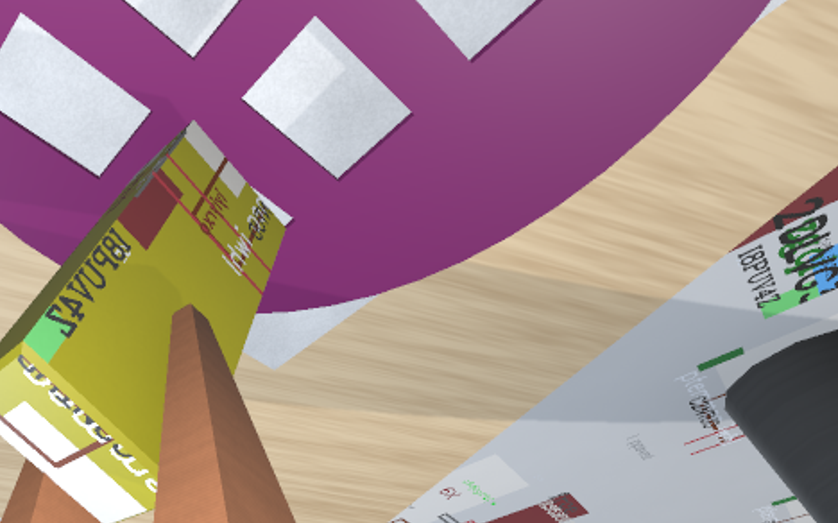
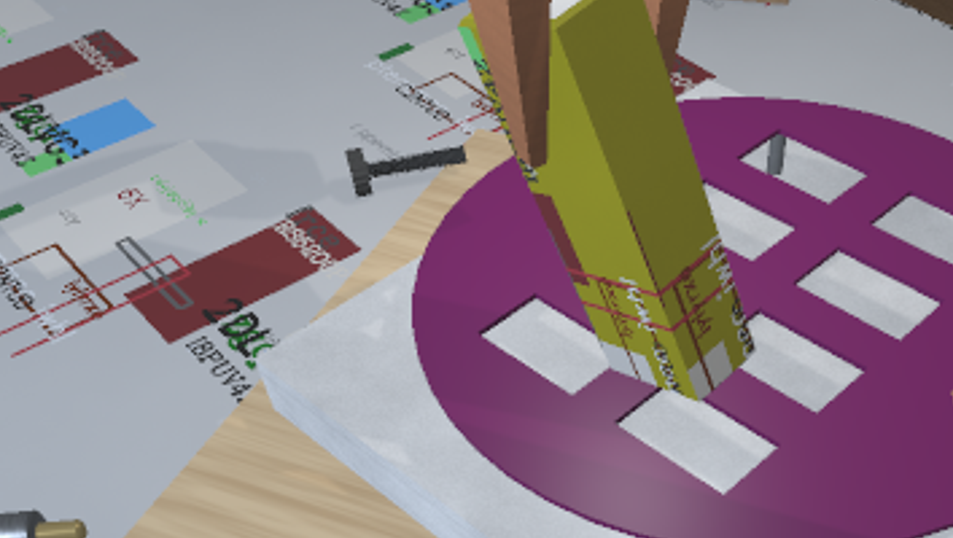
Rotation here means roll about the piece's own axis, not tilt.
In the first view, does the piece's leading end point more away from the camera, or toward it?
away

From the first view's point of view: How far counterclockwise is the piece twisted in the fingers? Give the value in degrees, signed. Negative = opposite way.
6

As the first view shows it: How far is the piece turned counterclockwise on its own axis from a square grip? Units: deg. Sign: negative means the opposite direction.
6
